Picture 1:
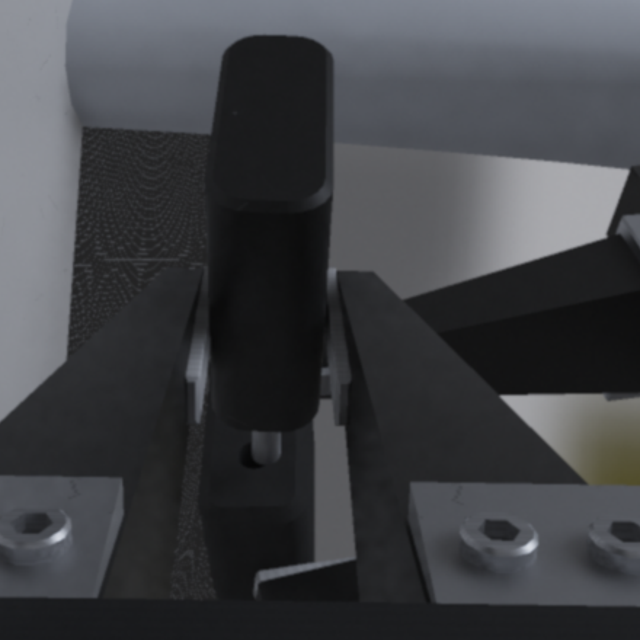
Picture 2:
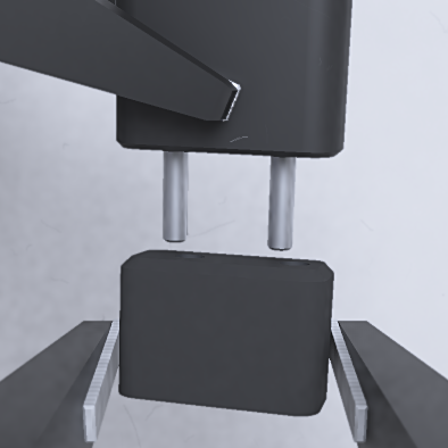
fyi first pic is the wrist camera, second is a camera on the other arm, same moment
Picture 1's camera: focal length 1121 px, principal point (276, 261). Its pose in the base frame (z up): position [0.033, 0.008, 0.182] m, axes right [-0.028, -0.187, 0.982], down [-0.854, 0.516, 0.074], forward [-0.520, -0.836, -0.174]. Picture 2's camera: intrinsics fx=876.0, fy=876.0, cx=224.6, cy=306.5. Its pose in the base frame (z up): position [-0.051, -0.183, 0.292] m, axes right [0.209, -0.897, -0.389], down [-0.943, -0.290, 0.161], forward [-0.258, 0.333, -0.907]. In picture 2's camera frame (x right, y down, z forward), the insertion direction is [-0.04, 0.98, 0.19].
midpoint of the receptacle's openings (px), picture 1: (257, 408)
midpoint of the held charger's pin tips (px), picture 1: (268, 408)
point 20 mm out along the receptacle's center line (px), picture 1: (246, 322)
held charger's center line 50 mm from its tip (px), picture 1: (273, 154)
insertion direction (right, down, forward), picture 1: [0.07, 0.74, 0.67]
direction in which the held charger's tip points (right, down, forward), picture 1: [-0.02, 0.75, 0.67]
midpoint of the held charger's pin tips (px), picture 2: (226, 244)
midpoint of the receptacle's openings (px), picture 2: (241, 259)
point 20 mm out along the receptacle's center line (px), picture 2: (246, 145)
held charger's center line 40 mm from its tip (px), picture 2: (232, 4)
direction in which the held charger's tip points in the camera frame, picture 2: [-0.02, 0.96, 0.27]
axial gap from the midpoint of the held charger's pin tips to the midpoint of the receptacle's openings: 3 mm
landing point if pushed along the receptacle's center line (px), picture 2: (225, 260)
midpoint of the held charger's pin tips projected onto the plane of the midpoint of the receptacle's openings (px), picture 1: (269, 419)

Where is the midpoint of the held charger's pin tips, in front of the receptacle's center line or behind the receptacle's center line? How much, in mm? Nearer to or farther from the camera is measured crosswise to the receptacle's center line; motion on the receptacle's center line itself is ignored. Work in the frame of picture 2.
in front, 2 mm

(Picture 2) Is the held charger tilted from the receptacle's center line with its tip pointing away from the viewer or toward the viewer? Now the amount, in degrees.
away, 5°

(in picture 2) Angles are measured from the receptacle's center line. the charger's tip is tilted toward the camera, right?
no

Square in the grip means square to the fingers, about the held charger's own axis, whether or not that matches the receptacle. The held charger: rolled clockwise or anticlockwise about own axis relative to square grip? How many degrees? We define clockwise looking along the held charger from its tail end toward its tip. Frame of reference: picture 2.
clockwise, 2°

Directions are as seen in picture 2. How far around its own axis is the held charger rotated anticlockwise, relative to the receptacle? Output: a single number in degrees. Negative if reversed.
-1

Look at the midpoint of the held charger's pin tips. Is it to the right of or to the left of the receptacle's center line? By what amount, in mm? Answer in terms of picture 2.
left, 3 mm

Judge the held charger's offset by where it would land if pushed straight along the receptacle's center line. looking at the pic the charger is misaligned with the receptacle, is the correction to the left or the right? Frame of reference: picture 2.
to the right
